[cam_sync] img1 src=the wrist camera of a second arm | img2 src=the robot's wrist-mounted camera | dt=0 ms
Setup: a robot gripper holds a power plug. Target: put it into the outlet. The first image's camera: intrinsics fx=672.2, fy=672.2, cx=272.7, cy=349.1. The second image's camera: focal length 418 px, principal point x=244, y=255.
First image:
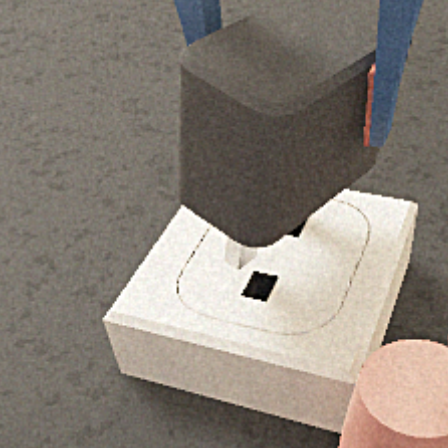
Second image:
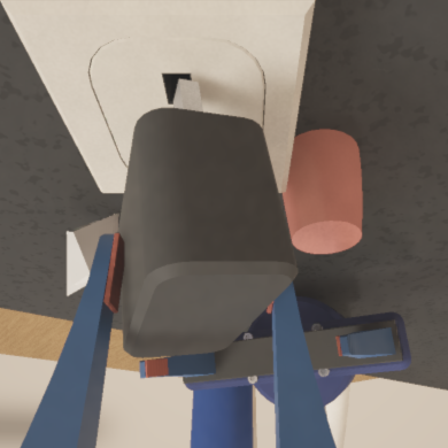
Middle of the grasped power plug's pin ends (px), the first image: x=271, y=236
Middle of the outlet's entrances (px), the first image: x=276, y=253
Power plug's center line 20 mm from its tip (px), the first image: x=283, y=165
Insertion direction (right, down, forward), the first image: [0.04, 0.64, 0.76]
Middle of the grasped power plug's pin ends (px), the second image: x=175, y=128
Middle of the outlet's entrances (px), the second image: x=185, y=126
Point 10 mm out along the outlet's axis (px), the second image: x=182, y=159
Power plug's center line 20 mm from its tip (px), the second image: x=184, y=199
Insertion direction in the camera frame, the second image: [0.00, -0.90, 0.45]
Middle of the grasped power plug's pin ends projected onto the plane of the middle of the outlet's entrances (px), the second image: x=176, y=119
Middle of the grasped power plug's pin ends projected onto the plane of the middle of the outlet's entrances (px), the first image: x=272, y=245
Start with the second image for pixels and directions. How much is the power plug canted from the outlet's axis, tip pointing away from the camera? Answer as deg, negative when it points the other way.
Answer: 2
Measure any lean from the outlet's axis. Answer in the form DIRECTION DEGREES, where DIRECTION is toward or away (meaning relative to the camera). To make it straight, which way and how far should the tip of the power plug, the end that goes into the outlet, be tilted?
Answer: toward 2
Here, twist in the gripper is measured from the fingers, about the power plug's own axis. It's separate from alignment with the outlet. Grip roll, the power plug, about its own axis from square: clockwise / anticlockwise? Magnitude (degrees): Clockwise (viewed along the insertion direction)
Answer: Clockwise, 19 deg
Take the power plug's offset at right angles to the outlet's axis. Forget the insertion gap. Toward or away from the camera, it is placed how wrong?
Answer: Too much toward the camera
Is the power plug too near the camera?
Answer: Yes
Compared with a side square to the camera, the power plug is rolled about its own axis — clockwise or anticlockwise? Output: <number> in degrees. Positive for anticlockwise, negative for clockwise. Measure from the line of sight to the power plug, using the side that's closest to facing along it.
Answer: -16
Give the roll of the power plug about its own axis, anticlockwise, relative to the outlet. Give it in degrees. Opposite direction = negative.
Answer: -19
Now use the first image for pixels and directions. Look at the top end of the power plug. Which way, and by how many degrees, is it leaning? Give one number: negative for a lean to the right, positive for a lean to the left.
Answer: -9°
